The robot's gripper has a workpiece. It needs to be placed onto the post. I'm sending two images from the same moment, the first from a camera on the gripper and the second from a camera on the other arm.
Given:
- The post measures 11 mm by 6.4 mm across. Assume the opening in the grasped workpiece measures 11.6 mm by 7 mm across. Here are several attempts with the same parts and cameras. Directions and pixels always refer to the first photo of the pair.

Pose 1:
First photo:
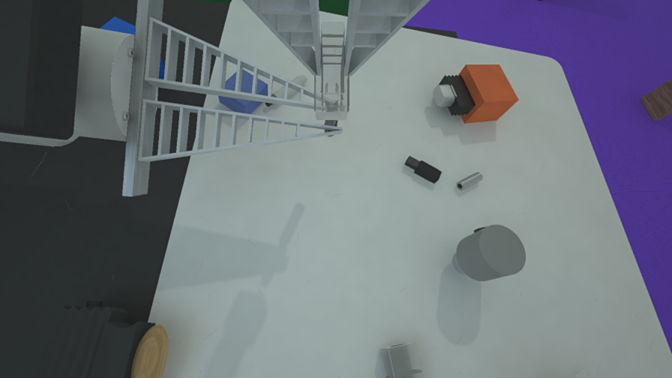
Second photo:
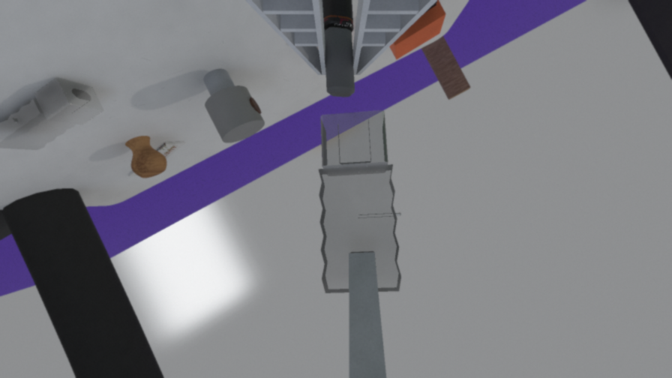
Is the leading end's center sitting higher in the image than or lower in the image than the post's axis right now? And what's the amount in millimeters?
4.1 mm higher
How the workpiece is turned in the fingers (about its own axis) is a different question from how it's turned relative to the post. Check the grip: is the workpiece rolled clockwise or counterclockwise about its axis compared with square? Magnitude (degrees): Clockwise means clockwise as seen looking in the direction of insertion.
0.0°
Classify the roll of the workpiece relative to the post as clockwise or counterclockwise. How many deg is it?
19.0° counterclockwise

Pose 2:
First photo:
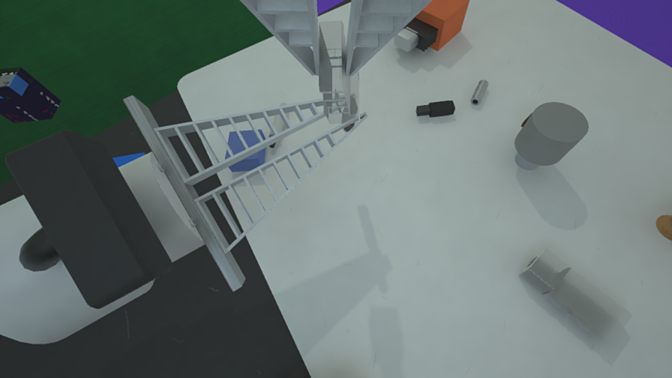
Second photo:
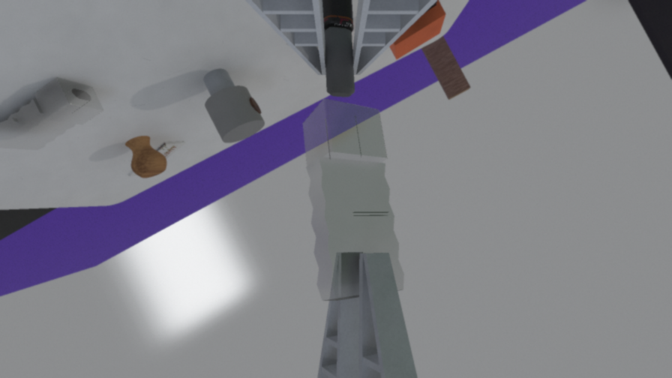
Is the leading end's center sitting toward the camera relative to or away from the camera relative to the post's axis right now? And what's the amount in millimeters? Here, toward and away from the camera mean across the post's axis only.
4.4 mm toward
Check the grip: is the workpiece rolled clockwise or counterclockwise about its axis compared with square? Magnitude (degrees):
0.1° clockwise
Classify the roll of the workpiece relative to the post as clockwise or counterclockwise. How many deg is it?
16.3° clockwise

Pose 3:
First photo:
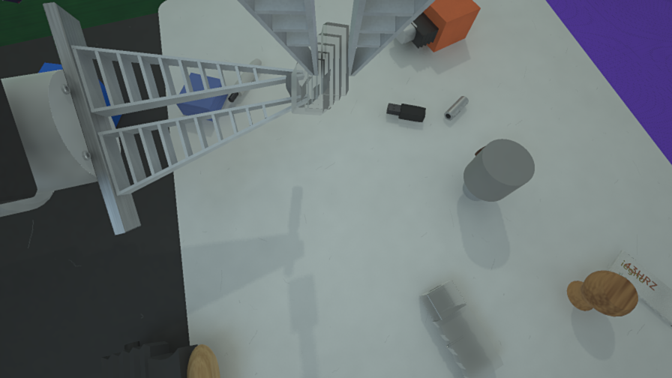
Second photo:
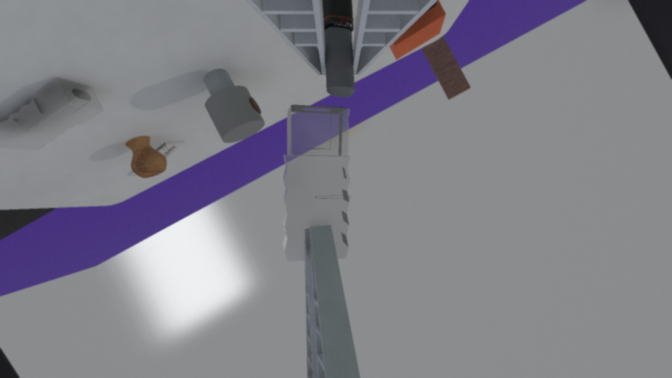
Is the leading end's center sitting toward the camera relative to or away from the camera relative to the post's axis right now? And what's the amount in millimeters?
10.5 mm toward
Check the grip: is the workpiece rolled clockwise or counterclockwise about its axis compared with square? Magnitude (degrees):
0.0°
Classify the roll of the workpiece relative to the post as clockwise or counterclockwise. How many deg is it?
0.0°

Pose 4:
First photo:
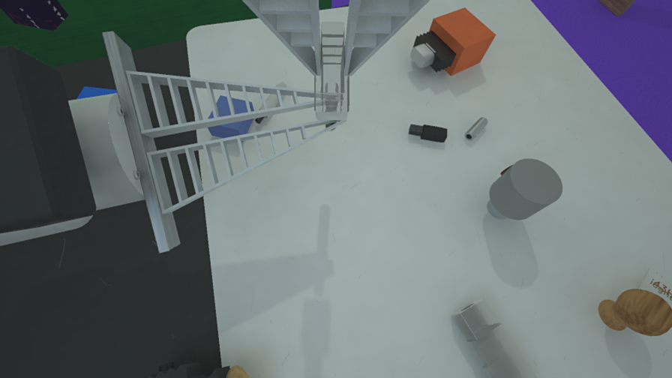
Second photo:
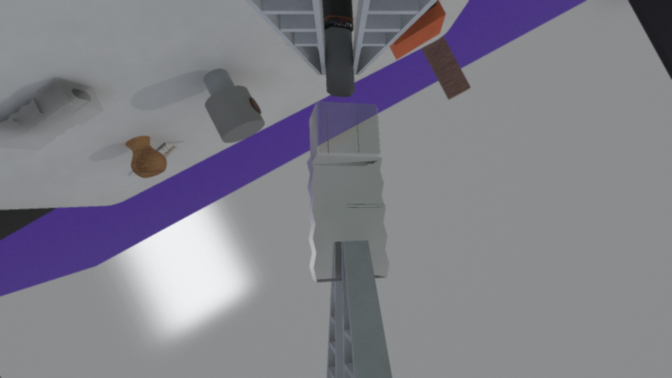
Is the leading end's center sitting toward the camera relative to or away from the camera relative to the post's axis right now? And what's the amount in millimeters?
0.0 mm
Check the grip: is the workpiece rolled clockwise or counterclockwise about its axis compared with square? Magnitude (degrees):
0.0°
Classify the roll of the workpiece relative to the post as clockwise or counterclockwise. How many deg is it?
0.0°

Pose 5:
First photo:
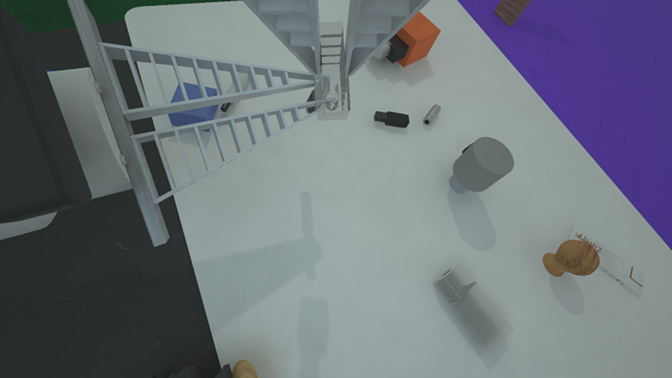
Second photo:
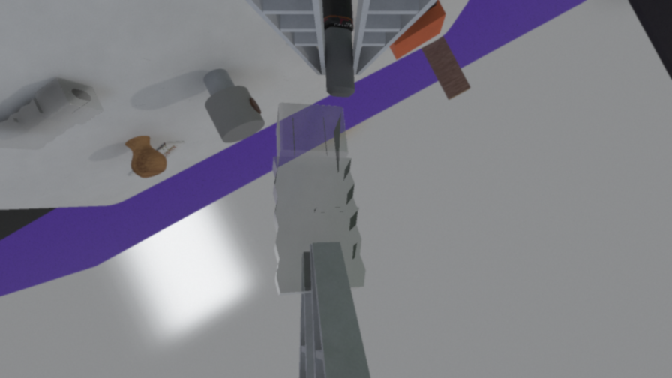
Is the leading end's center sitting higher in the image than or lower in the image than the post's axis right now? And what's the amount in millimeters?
12.6 mm lower
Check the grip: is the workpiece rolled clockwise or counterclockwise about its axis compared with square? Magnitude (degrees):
3.4° counterclockwise
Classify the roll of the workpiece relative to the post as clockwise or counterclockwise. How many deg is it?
0.4° clockwise

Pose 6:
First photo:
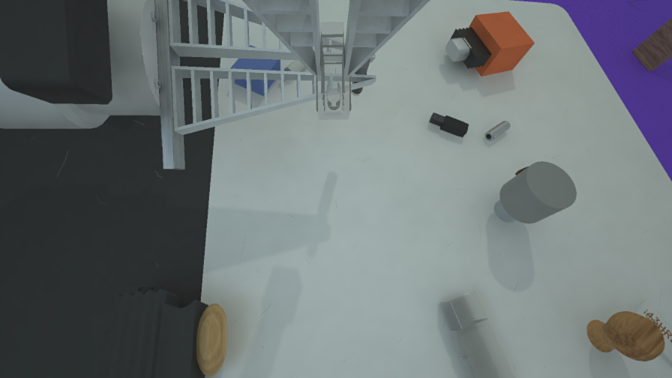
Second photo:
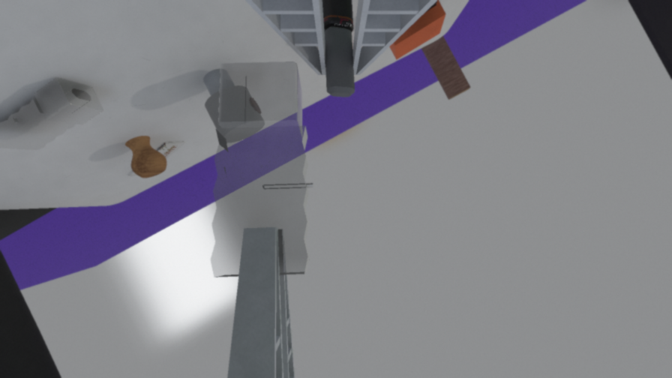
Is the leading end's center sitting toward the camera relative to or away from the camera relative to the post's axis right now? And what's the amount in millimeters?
28.3 mm toward
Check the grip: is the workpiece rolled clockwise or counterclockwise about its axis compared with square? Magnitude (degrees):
0.9° counterclockwise
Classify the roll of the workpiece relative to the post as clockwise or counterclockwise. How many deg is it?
12.3° counterclockwise
